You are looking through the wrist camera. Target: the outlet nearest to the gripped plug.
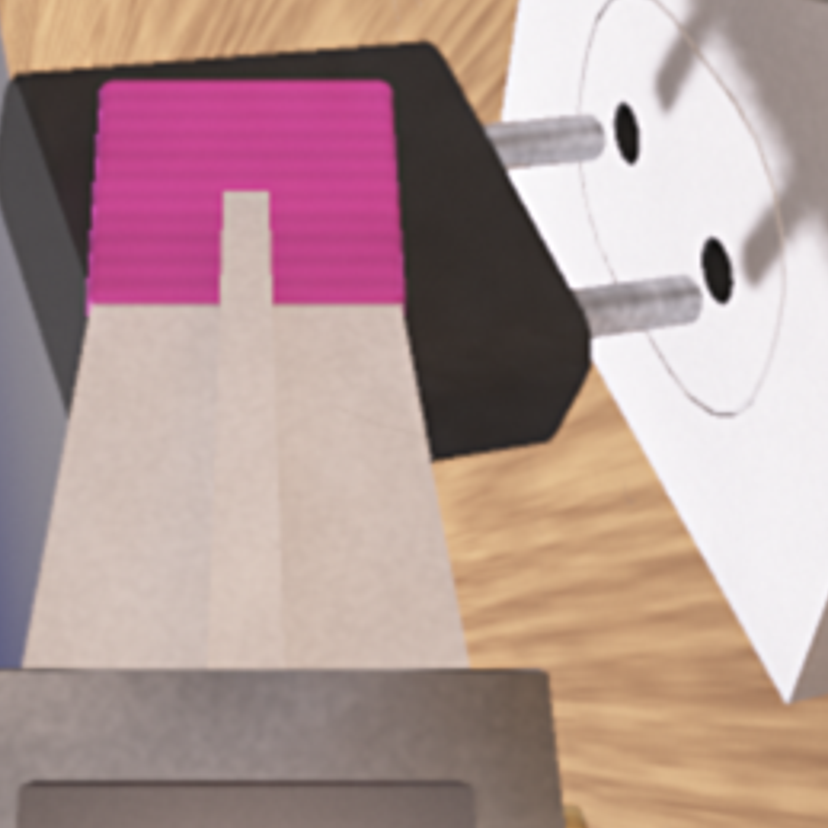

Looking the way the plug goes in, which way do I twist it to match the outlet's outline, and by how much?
Counterclockwise, 8°

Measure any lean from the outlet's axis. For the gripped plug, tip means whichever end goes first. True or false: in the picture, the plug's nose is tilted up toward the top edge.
False

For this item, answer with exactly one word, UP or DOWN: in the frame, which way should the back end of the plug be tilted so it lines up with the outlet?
DOWN

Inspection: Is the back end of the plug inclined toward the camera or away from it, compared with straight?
The back end is inclined 9° toward the camera.

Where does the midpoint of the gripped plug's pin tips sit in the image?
(642, 215)

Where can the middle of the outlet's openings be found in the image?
(670, 199)

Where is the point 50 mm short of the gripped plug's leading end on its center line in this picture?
(91, 281)

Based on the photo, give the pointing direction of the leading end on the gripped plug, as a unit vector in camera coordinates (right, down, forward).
[0.93, -0.10, 0.36]

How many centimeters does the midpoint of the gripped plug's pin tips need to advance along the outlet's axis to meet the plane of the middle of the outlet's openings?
0.44 cm

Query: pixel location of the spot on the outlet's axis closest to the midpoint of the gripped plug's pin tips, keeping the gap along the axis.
(624, 207)

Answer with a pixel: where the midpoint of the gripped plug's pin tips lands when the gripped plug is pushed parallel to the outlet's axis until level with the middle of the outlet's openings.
(688, 207)
